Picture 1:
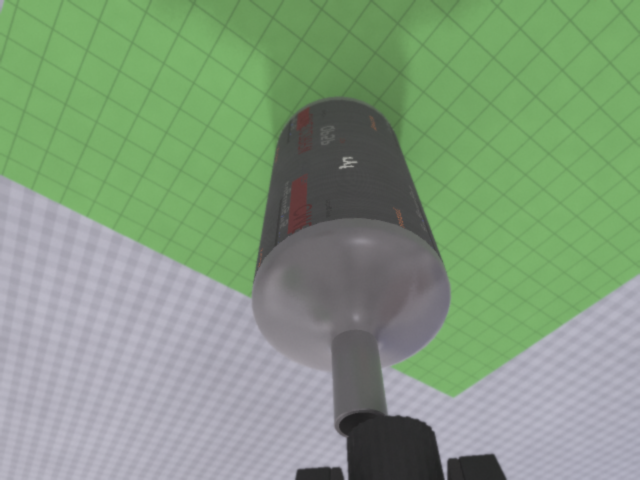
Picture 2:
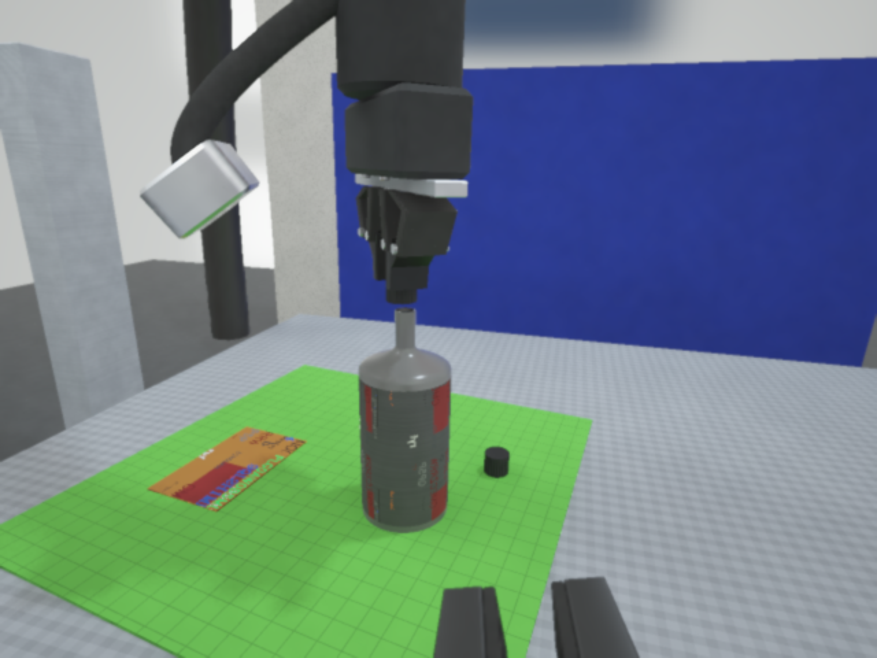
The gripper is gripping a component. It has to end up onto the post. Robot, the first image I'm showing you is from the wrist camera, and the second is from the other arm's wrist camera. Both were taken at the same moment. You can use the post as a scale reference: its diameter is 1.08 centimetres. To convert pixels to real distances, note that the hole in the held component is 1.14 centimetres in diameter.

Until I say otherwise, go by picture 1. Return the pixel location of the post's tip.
(361, 425)

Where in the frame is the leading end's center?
(390, 440)

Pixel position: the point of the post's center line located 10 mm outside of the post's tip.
(366, 478)

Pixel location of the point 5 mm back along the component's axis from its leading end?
(394, 467)

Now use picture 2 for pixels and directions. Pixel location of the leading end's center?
(401, 300)

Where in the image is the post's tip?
(405, 309)

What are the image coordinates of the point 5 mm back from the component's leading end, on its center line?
(401, 291)

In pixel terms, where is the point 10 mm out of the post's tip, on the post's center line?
(405, 291)

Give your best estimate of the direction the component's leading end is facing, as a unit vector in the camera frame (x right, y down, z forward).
[-0.03, 0.95, 0.31]

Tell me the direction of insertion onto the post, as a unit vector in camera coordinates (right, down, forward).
[-0.02, 0.96, 0.29]

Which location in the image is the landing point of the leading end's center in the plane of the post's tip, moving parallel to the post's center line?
(401, 307)

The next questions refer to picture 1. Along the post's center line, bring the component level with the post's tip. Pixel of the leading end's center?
(387, 421)

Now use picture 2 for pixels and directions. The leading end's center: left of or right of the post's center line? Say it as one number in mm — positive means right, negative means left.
-2.1

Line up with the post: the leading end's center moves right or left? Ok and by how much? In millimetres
right, 2.1 mm

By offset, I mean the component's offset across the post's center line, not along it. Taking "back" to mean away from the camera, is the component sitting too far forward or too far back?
too far back

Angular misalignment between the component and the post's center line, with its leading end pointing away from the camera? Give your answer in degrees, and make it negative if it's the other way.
1

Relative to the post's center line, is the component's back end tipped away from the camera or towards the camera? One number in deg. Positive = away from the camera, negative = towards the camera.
-1

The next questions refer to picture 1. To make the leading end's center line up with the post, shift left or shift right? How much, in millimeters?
left, 5.1 mm
